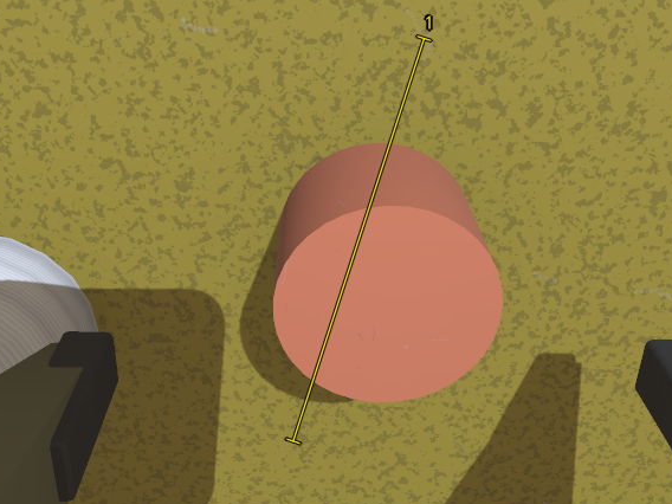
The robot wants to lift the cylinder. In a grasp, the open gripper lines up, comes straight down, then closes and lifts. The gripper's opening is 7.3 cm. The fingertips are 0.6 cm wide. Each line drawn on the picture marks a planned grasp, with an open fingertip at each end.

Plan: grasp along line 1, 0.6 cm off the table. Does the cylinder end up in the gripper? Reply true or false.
true
